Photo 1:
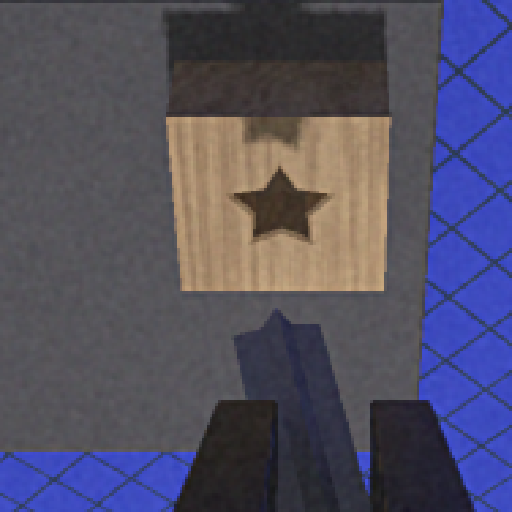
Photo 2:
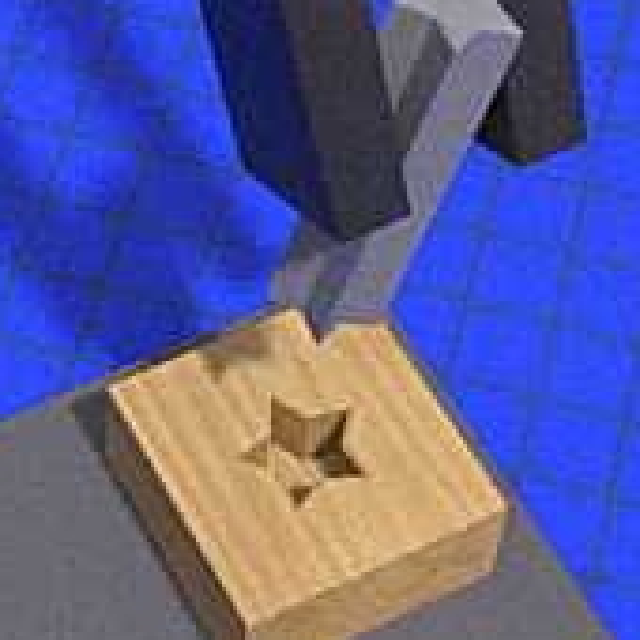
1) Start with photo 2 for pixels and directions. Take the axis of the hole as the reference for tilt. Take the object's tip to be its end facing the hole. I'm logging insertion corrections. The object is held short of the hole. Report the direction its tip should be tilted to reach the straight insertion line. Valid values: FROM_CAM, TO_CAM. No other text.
FROM_CAM

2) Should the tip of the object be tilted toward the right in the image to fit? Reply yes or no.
yes

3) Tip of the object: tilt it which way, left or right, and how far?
11.3° to the right
